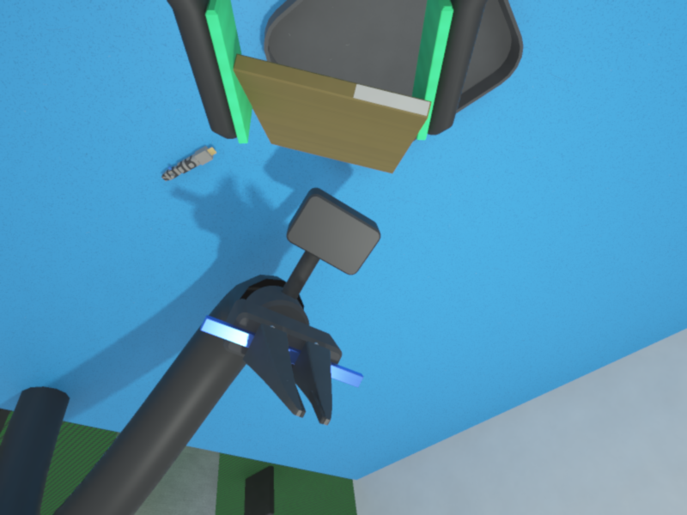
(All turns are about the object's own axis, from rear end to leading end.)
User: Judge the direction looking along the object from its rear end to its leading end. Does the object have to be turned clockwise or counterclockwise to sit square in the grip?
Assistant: Counterclockwise
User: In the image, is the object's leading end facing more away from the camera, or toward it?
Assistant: Away
